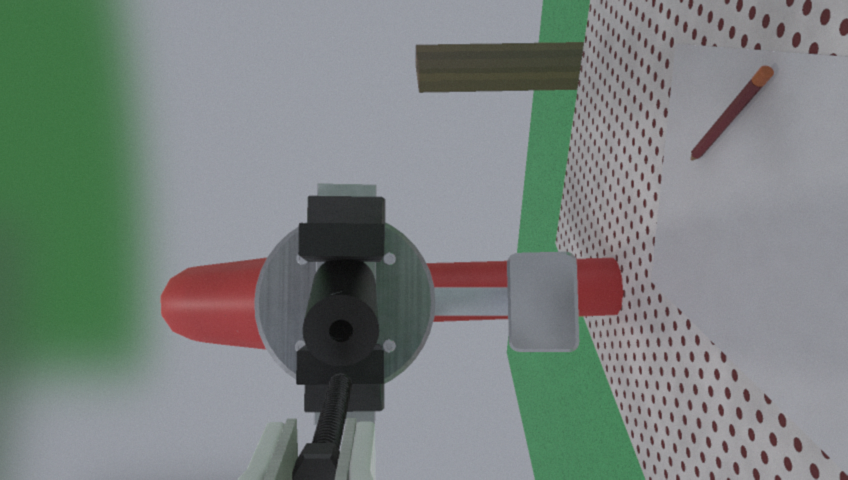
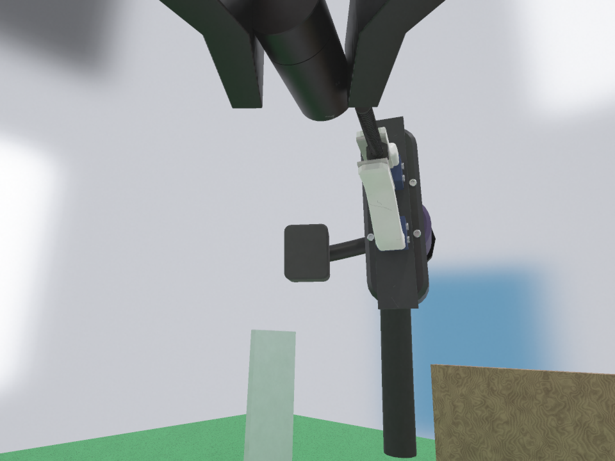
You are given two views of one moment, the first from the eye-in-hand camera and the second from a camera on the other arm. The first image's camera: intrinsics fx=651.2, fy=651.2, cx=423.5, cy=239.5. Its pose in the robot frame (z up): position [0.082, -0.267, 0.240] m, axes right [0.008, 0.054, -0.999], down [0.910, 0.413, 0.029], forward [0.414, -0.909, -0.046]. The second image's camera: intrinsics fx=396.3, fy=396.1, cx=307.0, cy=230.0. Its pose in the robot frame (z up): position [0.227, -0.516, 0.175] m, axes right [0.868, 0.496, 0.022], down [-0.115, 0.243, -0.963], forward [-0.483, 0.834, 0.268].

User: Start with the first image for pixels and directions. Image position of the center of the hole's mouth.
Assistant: x=341, y=331

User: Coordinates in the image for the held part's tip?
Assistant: x=340, y=383

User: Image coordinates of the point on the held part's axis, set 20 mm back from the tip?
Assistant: x=331, y=421

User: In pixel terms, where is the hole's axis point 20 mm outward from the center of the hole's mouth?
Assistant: x=338, y=363

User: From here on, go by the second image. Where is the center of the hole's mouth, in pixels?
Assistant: x=326, y=95

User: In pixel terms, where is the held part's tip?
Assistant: x=362, y=105

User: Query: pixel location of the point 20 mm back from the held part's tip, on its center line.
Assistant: x=371, y=132

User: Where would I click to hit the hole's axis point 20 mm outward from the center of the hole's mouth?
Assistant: x=341, y=127

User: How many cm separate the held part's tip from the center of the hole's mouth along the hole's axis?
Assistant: 0.96 cm

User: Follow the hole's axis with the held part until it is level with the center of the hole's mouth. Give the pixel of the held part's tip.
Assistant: x=356, y=88

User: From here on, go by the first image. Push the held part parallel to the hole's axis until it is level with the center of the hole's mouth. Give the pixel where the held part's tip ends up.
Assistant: x=341, y=367

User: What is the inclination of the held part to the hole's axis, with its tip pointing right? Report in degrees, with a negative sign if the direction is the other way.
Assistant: 4

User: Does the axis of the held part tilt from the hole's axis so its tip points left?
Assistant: No

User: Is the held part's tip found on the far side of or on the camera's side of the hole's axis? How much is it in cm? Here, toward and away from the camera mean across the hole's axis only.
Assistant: 1.02 cm to the far side

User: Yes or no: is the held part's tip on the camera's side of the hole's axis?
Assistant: No

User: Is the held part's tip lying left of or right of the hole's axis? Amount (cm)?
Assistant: 0.09 cm right

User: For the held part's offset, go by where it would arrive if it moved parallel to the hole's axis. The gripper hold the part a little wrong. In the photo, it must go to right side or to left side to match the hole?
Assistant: Left side

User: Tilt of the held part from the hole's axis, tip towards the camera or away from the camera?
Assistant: Away
